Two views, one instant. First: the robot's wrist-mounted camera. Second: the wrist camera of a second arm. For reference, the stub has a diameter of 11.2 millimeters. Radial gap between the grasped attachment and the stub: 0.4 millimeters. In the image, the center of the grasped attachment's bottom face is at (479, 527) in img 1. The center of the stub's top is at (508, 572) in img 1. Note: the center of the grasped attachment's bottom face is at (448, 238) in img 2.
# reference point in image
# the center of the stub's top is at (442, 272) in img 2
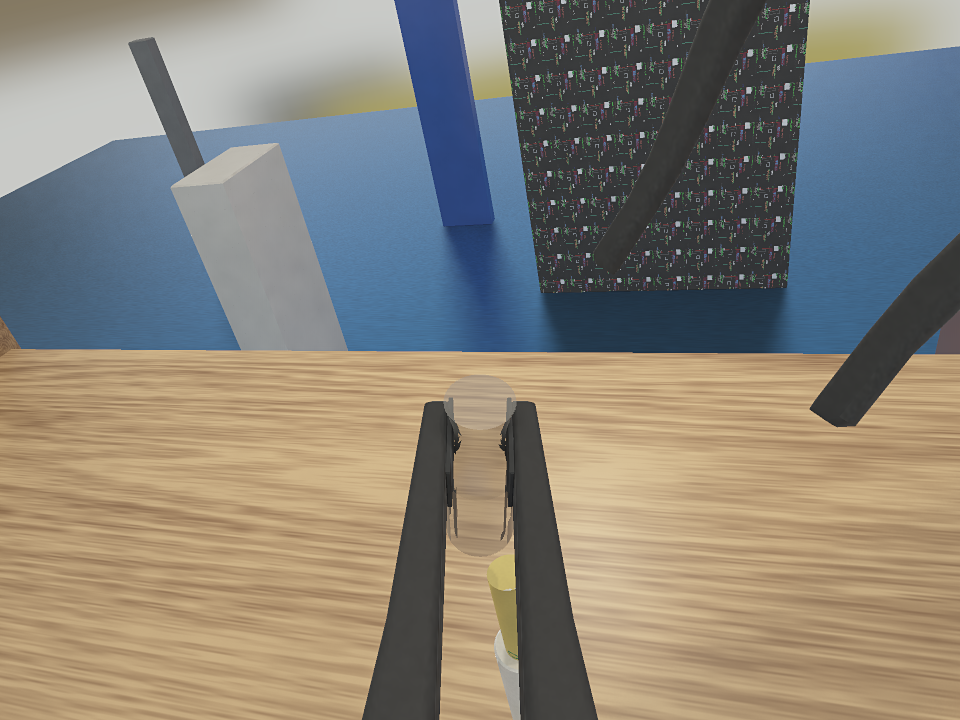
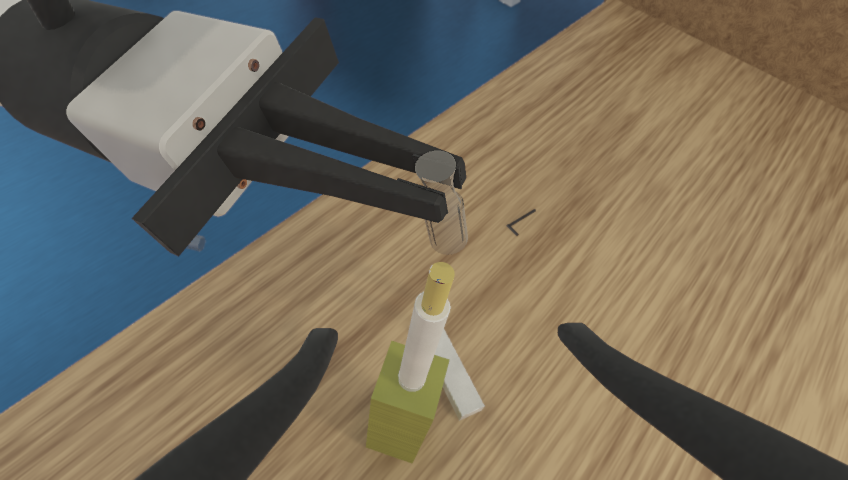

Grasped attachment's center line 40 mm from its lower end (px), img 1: (479, 418)
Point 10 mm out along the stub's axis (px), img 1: (502, 545)
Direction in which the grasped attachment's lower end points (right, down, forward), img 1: [0.00, 0.69, 0.72]
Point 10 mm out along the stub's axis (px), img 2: (445, 260)
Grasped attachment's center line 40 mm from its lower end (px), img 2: (437, 175)
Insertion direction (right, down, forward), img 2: [-0.11, 0.58, 0.81]
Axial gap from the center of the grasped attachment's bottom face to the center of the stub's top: 19 mm
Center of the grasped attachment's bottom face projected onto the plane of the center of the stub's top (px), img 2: (441, 264)
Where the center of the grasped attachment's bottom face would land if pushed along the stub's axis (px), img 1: (493, 580)
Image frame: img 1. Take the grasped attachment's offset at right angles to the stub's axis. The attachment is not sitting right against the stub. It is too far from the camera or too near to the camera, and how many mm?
Too near to the camera, by 1 mm.
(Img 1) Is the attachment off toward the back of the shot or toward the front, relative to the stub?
Toward the front
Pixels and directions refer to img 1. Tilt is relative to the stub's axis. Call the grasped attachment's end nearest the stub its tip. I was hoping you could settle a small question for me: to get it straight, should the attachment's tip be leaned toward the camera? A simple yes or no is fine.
Yes
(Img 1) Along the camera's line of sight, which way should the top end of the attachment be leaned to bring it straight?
Away from the camera
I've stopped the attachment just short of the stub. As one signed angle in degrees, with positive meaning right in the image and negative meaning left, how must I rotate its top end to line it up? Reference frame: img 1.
-8°
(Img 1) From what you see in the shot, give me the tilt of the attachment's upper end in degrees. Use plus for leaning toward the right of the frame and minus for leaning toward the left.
8°
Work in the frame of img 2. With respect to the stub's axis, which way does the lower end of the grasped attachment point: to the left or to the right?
Right
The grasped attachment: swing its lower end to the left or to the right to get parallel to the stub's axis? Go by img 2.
Left
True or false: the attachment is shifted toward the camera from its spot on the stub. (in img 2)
False
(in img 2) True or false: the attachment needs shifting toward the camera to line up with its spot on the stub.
True
